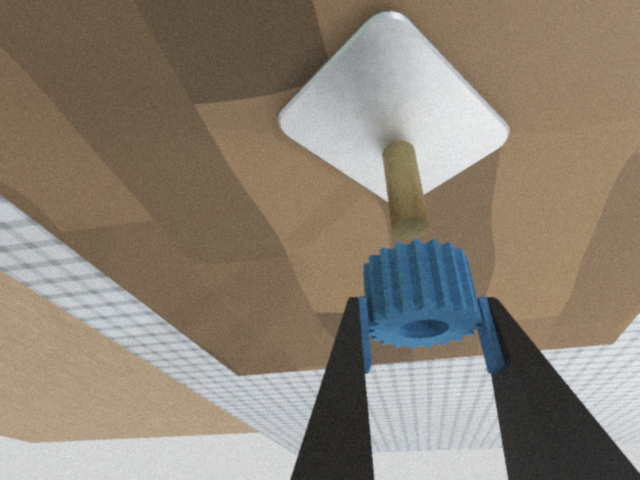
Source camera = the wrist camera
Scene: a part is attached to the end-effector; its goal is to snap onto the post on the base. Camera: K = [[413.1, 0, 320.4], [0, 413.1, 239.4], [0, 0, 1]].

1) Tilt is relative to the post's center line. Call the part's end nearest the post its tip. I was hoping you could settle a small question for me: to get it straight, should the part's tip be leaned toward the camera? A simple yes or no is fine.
No
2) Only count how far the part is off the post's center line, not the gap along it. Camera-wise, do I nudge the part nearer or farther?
nearer
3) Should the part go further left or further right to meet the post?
right
